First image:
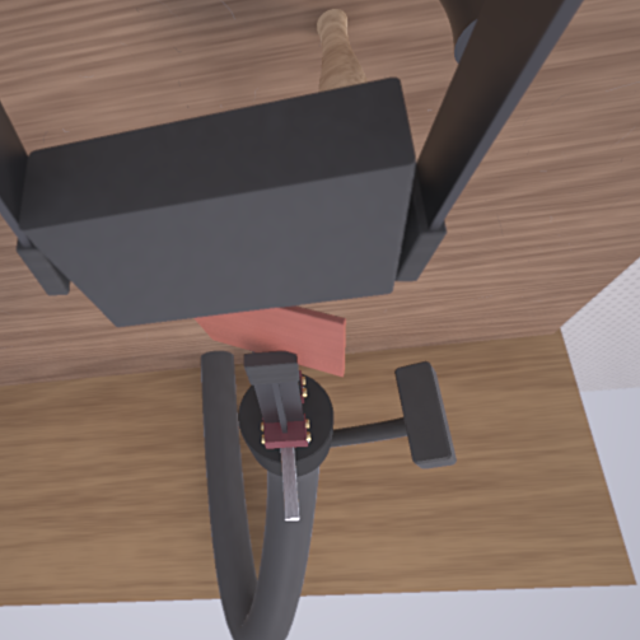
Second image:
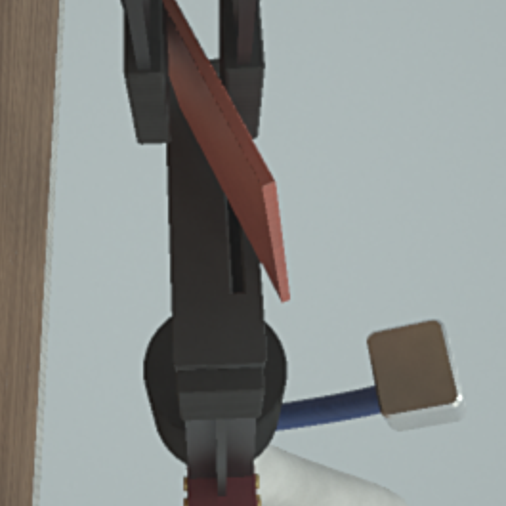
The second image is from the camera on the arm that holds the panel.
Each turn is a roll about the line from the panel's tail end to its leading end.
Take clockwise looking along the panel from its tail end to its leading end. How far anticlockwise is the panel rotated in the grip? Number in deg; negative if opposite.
+22

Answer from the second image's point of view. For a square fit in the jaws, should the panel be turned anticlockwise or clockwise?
Clockwise

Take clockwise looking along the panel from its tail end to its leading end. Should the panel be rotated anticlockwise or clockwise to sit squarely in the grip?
Clockwise

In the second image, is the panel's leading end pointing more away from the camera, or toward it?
Away
